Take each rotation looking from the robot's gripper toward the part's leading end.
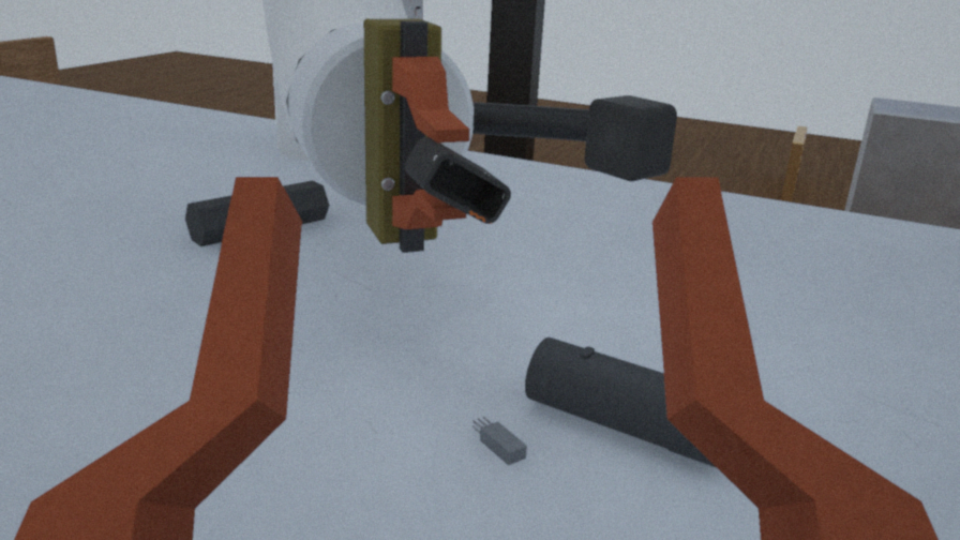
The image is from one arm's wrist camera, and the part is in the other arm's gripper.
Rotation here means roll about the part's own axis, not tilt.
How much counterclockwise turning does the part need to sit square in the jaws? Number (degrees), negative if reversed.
-31

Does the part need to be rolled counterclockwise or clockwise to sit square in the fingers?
clockwise
